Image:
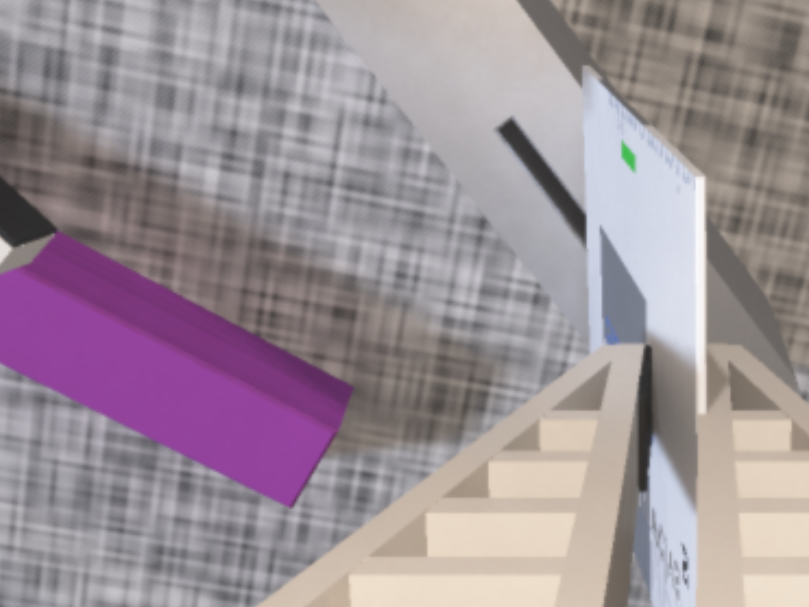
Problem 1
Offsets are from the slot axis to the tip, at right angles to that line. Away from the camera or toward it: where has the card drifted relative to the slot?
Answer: Toward it

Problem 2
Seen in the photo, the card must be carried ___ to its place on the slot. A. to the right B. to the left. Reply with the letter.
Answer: A

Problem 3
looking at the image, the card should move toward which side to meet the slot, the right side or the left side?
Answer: the right side

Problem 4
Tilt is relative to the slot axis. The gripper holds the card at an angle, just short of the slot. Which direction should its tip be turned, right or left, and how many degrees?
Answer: Right, 7 degrees

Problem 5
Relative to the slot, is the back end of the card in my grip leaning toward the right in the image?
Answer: Yes

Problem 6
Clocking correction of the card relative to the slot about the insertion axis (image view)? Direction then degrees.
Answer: CCW 35 deg

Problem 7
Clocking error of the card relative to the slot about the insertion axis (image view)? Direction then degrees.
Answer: CW 35 deg

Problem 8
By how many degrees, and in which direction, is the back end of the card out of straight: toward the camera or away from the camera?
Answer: 4°, toward the camera

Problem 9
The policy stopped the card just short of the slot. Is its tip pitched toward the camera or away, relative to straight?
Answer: Its tip is pitched away from the camera.
